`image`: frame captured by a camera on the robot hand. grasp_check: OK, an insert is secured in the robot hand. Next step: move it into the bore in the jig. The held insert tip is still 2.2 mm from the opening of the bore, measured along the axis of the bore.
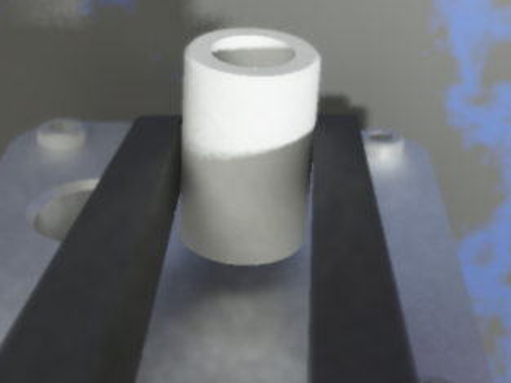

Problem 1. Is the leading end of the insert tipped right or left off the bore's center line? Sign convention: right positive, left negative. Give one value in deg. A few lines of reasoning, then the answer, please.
Leading end at [242, 230]
10 mm back along its center line: [248, 132]
If it were straight, that would be at [245, 129]
The difference has a component of 2.7 px right
At about 11.26 px/mm, that's 2.7 / 11.26 = 0.2 mm
Its back end leans asin(0.2 / 10) = 1° that way, so its leading end points left
Answer: -1
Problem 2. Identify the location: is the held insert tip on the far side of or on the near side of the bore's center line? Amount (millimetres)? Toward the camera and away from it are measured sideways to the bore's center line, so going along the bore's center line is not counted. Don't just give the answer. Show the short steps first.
Leading end at [242, 230], bore at [102, 210]
Gap along the axis ≈ 2.2 mm
Pushed straight in, it lands at [242, 251]
Its miss has a component of 43.5 px to the near side
Scale that way ≈ 4.93 px/mm
Offset = 43.5 / 4.93 = 8.8 mm
Answer: 8.8 mm to the near side
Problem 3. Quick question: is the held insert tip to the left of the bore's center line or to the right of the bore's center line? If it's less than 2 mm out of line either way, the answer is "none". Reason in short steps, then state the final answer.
Leading end at [242, 230], bore at [102, 210]
Gap along the axis ≈ 2.2 mm
Pushed straight in, it lands at [242, 251]
Its miss has a component of 140.2 px right
Scale that way ≈ 10.59 px/mm
Offset = 140.2 / 10.59 = 13.2 mm
Answer: right
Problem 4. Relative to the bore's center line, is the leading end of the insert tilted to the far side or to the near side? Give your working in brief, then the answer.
If it were straight, the insert would be seen about 62° from end-on
It's seen about 59° from end-on
Its back end leans 62 - 59 = 3° to the near side, so its leading end points to the far side
Answer: far side
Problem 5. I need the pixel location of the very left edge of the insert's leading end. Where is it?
[178, 230]
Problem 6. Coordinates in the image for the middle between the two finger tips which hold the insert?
[249, 139]
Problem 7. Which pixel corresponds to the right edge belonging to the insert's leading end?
[305, 230]
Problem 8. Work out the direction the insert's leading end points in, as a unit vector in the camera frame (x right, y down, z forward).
[-0.07, 0.93, 0.37]
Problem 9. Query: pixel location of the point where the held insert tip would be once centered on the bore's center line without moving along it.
[101, 190]
